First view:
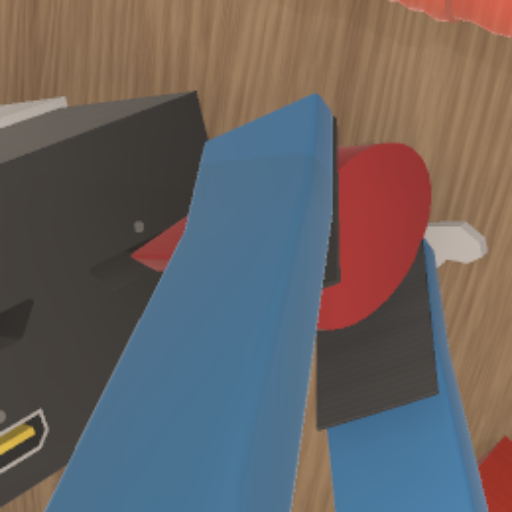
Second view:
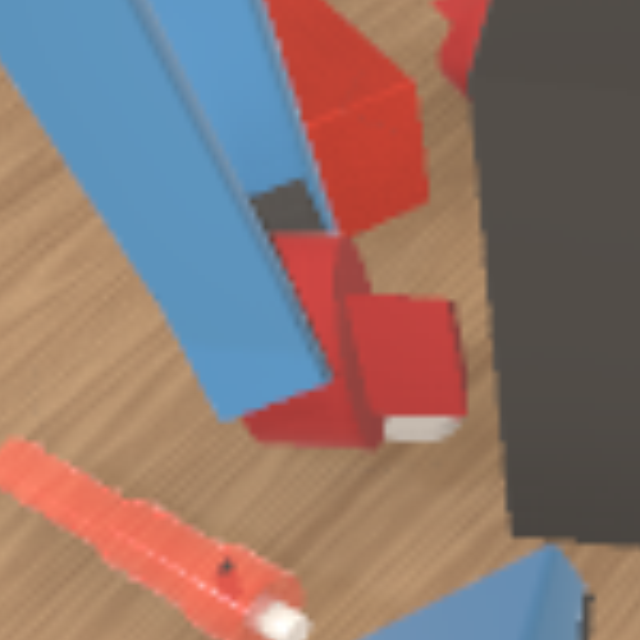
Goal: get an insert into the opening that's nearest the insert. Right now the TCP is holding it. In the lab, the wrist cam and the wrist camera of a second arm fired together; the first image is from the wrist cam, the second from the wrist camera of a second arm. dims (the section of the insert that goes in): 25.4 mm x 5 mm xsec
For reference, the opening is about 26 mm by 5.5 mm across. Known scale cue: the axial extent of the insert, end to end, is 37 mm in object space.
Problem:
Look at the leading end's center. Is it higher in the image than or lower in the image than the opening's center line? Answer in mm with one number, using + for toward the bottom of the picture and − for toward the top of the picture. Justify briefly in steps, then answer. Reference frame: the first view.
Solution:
Leading end at [180, 235], opening at [146, 256]
Gap along the axis ≈ 10.3 mm
Pushed straight in, it lands at [140, 234]
Its miss has a component of 21.4 px toward the top of the picture
Scale that way ≈ 5.66 px/mm
Offset = 21.4 / 5.66 = 3.8 mm
Final answer: -3.8
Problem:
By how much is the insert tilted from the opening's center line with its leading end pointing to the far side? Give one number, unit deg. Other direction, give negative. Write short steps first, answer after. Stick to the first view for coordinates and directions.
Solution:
If it were straight, the insert would be seen about 44° from end-on
It's seen about 47° from end-on
Its back end leans 47 - 44 = 3° to the far side, so its leading end points to the near side
Final answer: -3
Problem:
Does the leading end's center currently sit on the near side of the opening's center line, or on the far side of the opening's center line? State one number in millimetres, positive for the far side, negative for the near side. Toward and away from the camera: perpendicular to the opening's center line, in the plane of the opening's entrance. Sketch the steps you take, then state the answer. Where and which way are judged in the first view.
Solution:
The first view: leading end at [180, 235], opening at [146, 256]
The second view: leading end at [459, 352], opening at [523, 340]
Let g be the gap along the axis, d the offset away from the first view's camera, and s the offset downward in the first view
s ≈ -3.8 mm
In the first view it looks 5.7 mm out along the axis: 0.67 g + 0.74 d + 0.01 s = 5.7
In the second view it looks 10.6 mm out along the axis: 0.99 g - 0.13 d - 0.06 s = 10.6
Solving: g = 10.3 mm, d = -1.5 mm
Final answer: -1.5
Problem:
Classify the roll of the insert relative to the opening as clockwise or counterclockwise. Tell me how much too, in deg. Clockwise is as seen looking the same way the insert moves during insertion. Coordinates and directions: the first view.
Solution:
5 degrees counterclockwise
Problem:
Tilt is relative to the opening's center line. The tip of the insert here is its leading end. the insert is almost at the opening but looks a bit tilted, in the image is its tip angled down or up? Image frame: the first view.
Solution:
its tip is angled down.
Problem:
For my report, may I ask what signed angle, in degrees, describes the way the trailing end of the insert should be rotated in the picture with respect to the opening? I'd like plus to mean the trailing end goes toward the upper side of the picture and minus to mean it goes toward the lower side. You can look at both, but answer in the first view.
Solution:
-2°
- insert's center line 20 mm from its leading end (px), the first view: [275, 233]
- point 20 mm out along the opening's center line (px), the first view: [229, 259]
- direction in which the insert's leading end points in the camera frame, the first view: [-0.83, 0.11, 0.55]
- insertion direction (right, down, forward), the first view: [-0.80, 0.10, 0.60]
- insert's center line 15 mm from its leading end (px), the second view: [373, 348]
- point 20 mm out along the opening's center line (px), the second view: [407, 330]
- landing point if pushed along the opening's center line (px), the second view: [519, 357]
